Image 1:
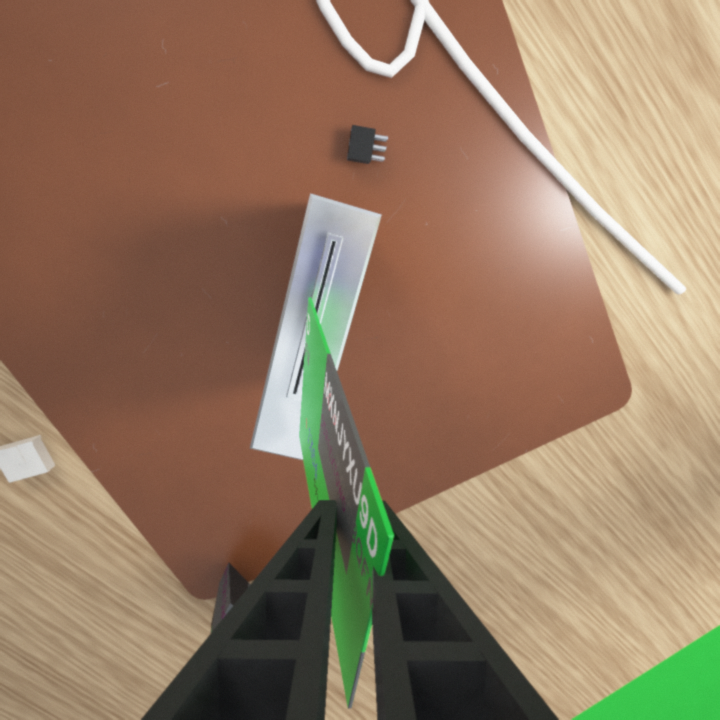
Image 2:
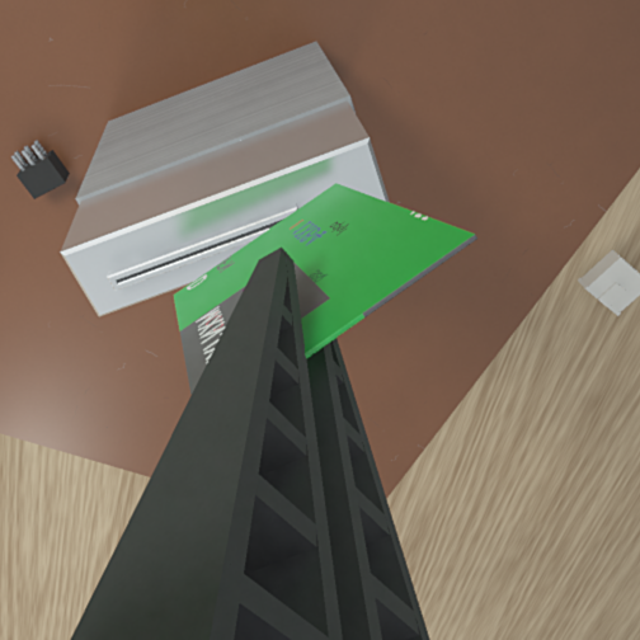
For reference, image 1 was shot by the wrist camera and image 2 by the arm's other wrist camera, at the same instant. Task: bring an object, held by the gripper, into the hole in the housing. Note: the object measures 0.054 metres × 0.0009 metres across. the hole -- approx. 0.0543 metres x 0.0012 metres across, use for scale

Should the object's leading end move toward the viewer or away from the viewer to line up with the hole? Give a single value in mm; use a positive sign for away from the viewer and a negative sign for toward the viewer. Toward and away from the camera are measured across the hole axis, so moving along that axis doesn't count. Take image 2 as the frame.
6.5

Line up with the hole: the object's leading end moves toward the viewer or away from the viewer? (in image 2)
Away

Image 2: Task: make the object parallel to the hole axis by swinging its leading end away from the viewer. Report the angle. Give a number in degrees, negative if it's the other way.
-16.2

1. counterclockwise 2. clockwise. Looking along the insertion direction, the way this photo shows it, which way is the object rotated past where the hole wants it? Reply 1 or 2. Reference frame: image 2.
1

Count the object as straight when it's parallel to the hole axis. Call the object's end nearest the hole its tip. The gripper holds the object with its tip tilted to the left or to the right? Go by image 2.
The tip is tilted to the left.

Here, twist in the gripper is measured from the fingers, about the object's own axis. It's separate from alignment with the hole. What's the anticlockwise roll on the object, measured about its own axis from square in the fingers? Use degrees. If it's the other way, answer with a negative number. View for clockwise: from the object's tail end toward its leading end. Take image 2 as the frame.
-6.5
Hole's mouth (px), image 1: (313, 321)
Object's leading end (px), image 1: (304, 372)
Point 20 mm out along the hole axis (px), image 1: (311, 336)
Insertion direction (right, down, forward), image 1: [-0.05, -0.30, 0.95]
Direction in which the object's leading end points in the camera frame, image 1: [-0.21, -0.53, 0.82]
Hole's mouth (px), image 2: (204, 250)
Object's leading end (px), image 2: (256, 239)
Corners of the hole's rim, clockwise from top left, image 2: (119, 279), (289, 217), (290, 221), (121, 282)
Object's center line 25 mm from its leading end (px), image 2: (272, 257)
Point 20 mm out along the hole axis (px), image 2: (203, 285)
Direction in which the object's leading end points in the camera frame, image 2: [-0.20, -0.22, 0.95]
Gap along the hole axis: 7.6 mm
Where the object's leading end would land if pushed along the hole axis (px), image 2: (254, 227)
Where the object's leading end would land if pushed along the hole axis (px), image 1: (305, 365)
